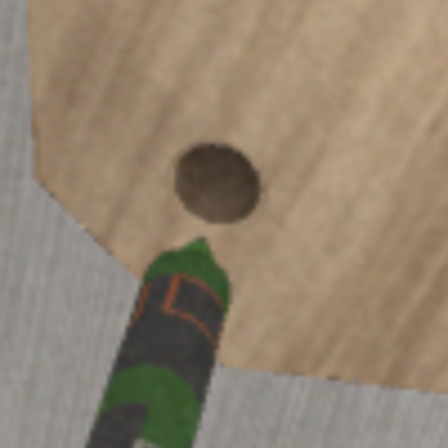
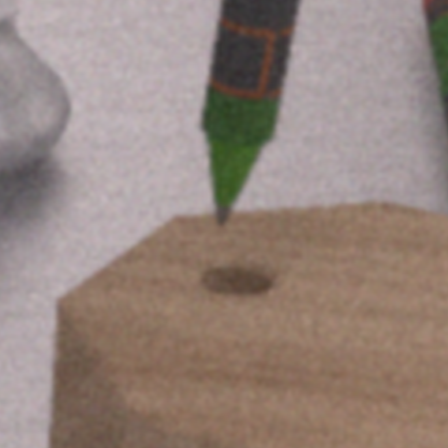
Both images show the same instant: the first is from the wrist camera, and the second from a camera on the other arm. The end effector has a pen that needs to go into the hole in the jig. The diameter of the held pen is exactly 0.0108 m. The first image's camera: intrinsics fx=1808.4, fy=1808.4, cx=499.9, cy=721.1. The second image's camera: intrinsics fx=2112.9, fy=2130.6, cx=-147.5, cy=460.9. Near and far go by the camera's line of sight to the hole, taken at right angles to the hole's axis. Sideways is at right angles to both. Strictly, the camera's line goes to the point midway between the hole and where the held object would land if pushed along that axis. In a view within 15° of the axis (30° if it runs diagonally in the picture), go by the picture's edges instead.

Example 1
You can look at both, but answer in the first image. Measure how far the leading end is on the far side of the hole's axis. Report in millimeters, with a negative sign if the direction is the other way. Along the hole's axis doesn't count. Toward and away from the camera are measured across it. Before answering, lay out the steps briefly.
The first image: leading end at [202, 239], hole at [216, 189]
The second image: leading end at [220, 225], hole at [235, 276]
Let g be the gap along the axis, d the offset away from the first image's camera, and s the offset to the right in the first image
s ≈ -0.1 mm
In the first image it looks 6.5 mm out along the axis: 0.48 g + 0.87 d = 6.5
In the second image it looks 7.2 mm out along the axis: 0.91 g - 0.07 d - 0.41 s = 7.2
Solving: g = 8.1 mm, d = 3.0 mm
Answer: 3.0
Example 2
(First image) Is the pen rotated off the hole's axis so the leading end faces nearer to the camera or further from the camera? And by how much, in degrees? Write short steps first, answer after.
If it were straight, the pen would be seen about 30° from end-on
It's seen about 26° from end-on
Its rear end leans 30 - 26 = 4° nearer to the camera, so its leading end points further from the camera
Answer: further, 4 degrees
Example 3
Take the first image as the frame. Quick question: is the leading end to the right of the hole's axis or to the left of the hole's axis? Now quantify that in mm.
left, 0.1 mm
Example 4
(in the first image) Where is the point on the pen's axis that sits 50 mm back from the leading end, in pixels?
[142, 438]
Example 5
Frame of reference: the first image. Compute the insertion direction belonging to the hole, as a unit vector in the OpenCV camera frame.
[0.02, -0.69, 0.72]
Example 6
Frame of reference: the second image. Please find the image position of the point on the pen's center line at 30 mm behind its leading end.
[256, 26]
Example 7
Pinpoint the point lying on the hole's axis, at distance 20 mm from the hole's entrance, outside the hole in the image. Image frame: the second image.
[248, 149]
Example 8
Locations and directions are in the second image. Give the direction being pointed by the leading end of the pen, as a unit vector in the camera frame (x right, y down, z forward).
[-0.08, 0.87, 0.49]
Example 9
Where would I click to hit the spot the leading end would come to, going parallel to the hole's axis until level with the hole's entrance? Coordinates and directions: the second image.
[215, 275]
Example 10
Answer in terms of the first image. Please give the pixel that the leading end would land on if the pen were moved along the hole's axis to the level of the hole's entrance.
[210, 208]
